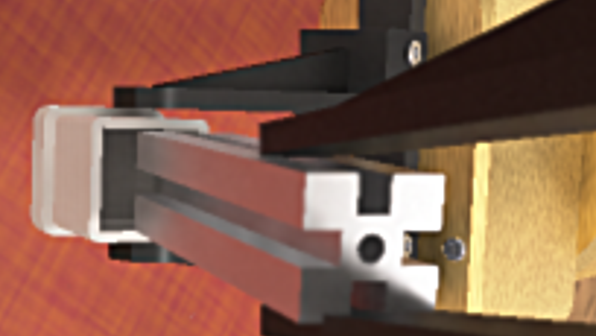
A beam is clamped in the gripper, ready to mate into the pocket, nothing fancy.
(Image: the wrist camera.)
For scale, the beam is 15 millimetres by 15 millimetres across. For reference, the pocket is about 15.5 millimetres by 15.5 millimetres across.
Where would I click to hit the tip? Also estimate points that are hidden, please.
(183, 181)

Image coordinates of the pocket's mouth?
(149, 180)

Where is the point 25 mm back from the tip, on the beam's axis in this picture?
(239, 201)

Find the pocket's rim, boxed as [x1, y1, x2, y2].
[99, 127, 199, 231]

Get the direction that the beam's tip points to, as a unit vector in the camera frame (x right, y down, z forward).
[-0.27, -0.12, 0.96]

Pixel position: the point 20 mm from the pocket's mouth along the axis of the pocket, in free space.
(198, 189)

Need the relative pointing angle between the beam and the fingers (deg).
11.0

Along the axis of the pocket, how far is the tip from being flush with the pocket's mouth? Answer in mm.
2 mm

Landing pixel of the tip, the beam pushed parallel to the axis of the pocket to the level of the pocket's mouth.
(179, 180)

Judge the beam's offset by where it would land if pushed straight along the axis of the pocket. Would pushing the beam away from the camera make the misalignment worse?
Yes

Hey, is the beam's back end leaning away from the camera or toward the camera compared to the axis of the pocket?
toward

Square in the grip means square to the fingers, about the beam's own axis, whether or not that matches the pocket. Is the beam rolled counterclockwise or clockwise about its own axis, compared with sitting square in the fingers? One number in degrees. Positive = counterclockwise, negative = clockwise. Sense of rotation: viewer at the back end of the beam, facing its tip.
-0.7
